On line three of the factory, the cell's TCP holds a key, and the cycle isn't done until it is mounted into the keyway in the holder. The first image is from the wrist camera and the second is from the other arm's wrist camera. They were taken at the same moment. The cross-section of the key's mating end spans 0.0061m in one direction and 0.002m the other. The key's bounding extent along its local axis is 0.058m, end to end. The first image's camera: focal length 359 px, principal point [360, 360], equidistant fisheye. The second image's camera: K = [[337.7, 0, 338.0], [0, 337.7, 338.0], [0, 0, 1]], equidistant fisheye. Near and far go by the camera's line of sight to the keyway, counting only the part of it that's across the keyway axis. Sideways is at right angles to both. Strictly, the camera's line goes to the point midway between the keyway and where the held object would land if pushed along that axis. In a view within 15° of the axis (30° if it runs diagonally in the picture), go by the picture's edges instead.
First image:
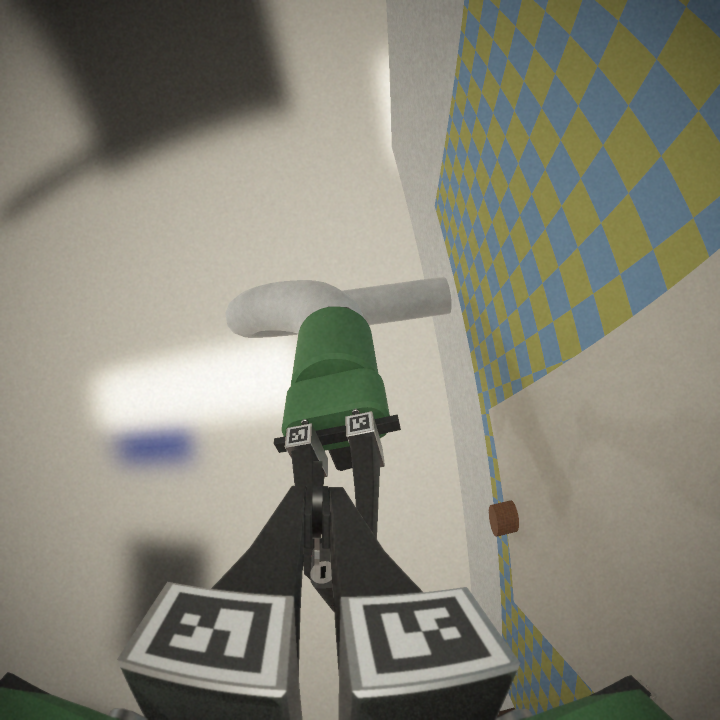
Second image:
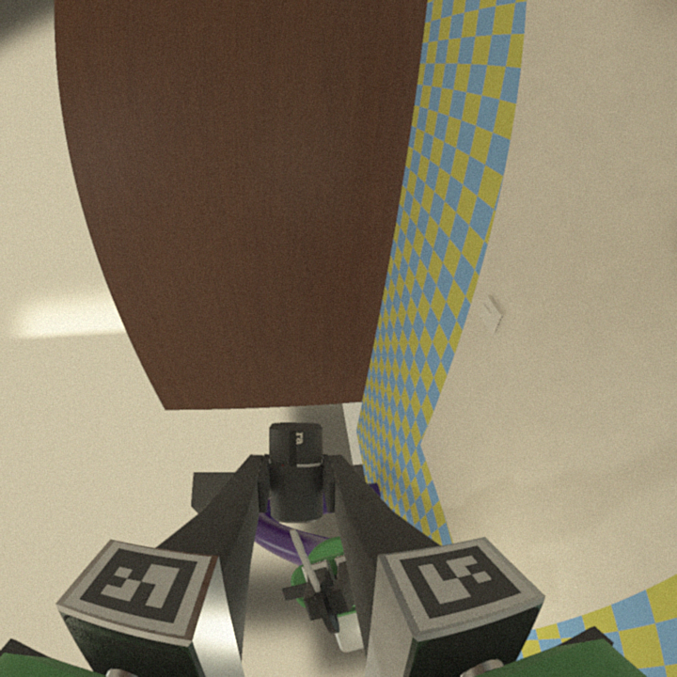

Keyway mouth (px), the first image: [323, 572]
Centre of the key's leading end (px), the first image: [317, 563]
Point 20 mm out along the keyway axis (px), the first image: [308, 549]
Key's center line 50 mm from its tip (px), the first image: [317, 489]
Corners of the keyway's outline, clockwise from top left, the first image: [320, 566], [326, 565], [325, 578], [320, 578]
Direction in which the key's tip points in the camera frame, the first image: [-0.09, 0.88, 0.46]
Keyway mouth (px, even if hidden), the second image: [289, 507]
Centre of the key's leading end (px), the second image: [292, 529]
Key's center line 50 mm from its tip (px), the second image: [330, 615]
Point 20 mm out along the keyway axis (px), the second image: [291, 550]
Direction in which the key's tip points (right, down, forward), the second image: [-0.31, -0.95, 0.09]
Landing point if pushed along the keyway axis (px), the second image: [291, 505]
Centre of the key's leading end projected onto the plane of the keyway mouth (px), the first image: [324, 575]
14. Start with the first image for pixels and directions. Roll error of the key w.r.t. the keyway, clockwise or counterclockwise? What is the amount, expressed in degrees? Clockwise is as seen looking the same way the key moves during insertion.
Counterclockwise, 2.8°
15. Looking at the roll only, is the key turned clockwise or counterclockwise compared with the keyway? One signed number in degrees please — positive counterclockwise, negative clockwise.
2.8
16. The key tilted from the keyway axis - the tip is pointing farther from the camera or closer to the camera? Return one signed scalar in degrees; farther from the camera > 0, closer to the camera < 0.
9.9
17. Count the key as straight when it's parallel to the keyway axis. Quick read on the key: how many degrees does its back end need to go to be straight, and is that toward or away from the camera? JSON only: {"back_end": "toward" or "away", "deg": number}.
{"back_end": "away", "deg": 9.9}
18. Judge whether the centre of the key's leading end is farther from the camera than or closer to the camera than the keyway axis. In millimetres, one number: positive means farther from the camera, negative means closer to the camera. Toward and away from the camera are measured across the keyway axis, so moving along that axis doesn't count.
-2
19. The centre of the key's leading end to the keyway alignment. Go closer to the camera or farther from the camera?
Farther
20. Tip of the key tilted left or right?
Left
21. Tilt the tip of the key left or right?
Right
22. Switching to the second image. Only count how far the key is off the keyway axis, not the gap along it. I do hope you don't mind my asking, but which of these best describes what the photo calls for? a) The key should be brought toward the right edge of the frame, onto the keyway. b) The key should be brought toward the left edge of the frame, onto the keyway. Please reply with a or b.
b
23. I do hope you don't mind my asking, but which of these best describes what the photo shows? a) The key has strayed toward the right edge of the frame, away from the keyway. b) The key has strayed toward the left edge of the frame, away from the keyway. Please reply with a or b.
a
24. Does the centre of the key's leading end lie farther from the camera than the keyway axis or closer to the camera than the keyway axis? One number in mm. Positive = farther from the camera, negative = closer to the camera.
2
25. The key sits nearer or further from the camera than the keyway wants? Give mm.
Further, 2 mm.
